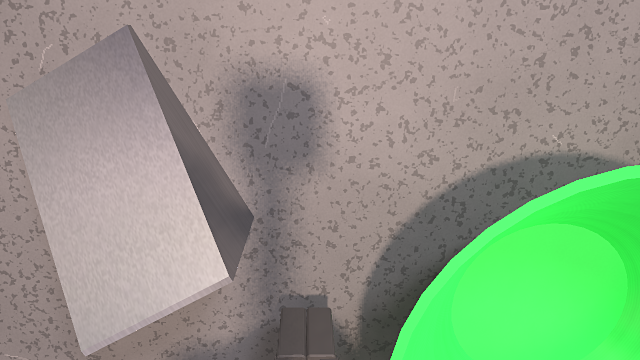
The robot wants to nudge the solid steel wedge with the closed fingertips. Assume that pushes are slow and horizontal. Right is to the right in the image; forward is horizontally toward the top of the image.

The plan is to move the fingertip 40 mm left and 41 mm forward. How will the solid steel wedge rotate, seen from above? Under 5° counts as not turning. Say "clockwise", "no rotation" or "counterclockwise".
no rotation

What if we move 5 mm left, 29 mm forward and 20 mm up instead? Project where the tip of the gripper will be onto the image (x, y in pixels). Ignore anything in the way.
(289, 296)
